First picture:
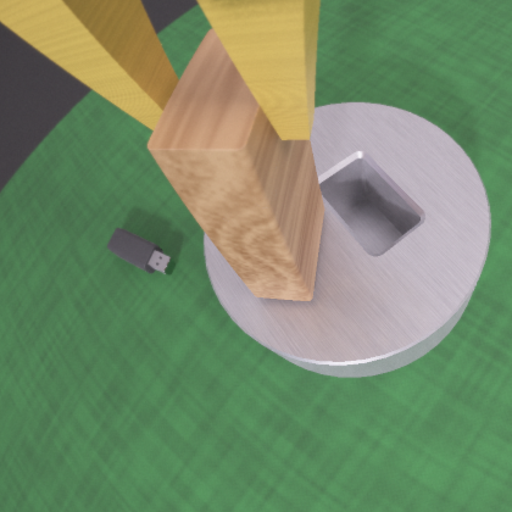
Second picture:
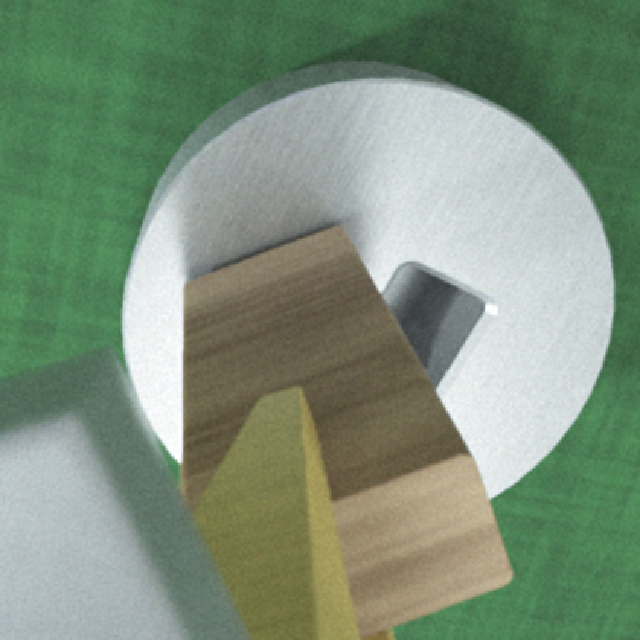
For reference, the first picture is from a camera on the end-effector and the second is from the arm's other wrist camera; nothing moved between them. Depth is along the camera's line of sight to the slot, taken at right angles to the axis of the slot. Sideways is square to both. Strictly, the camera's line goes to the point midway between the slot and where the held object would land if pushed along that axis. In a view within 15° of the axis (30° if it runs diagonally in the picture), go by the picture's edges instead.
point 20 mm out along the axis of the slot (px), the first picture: (362, 171)

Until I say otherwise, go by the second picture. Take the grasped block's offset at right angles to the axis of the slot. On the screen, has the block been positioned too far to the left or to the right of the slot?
It has been positioned too far to the left.

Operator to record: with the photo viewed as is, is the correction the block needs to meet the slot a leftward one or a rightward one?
Rightward
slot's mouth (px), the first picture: (366, 200)
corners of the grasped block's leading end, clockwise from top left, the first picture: (271, 203), (325, 206), (312, 301), (253, 296)
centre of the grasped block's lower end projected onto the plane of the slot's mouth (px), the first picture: (291, 252)

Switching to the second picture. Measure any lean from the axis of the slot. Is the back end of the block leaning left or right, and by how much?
Right, 2°

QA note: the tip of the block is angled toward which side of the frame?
Left
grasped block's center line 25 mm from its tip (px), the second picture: (292, 349)

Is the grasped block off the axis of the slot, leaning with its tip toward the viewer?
yes

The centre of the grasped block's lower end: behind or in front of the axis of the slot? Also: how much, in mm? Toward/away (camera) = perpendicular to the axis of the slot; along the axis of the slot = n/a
26.9 mm in front
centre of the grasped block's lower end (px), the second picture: (277, 295)
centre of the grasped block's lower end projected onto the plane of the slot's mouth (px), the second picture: (277, 291)
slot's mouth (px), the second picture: (407, 356)
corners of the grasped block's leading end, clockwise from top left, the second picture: (179, 284), (342, 222), (372, 306), (215, 365)
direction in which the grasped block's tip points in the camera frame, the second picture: [-0.11, -0.31, 0.94]
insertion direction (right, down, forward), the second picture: [-0.06, -0.28, 0.96]
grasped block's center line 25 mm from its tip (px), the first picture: (274, 216)

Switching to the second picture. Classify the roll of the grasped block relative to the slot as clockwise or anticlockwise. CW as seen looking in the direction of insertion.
clockwise

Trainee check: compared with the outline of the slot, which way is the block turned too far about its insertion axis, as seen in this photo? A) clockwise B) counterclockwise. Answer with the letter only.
A
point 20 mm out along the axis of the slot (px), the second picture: (428, 399)
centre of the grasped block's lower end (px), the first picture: (289, 249)
